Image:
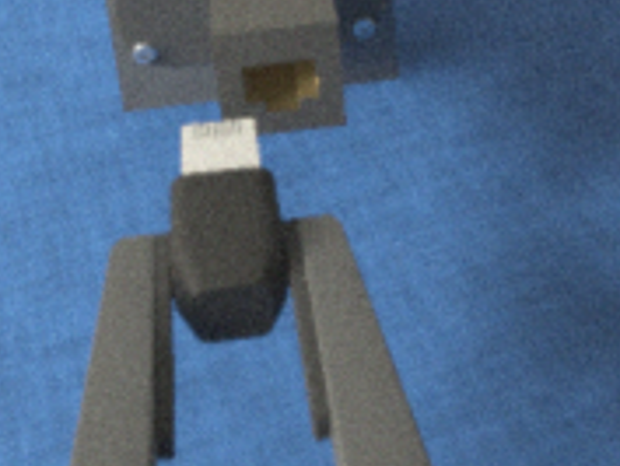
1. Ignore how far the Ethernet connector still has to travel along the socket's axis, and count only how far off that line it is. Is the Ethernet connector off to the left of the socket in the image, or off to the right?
It's off to the left.
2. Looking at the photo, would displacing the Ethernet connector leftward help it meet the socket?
No
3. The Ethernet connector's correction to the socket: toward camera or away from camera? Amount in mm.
Toward camera, 6.0 mm.
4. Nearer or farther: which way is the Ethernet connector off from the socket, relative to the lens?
Farther
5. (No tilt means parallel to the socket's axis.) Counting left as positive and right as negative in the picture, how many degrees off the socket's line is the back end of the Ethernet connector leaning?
-2°
